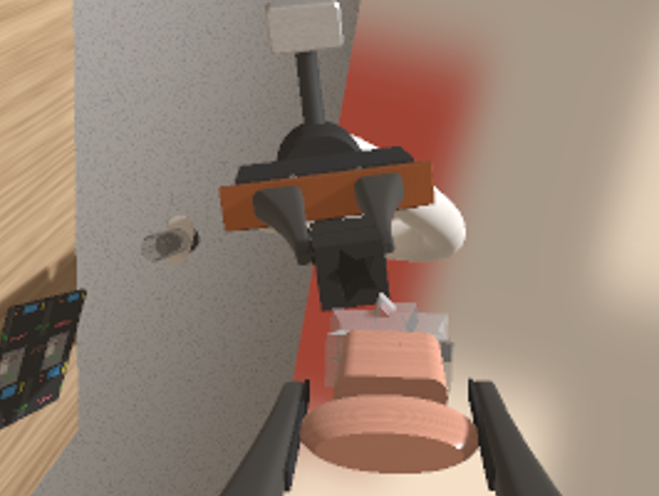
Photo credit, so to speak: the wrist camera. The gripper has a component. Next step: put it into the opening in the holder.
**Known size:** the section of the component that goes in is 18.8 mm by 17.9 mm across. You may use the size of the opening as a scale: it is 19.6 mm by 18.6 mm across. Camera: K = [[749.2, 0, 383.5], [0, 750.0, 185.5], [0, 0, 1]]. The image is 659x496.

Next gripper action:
Tilt the component's back end 8° to the right, pivoting on its tip. Twist it 9° anticlockwise, as seen from its back end. Shift the component 6.9 mm to the left and 6.3 mm nearer to the camera. Then push it straight in.
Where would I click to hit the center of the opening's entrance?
(352, 275)
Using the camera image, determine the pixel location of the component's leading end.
(388, 315)
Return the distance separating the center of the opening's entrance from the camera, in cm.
25.8 cm
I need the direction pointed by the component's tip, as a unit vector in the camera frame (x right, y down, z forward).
[0.00, -0.20, 0.98]
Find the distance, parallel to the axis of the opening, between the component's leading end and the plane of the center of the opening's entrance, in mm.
Unclear from this far: roughly 24 to 51 mm. A closer look would settle it.
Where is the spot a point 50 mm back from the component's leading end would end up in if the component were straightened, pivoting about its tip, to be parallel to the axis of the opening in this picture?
(417, 388)
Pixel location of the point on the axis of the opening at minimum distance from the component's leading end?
(361, 304)
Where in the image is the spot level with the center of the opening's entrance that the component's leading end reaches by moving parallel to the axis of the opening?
(377, 285)
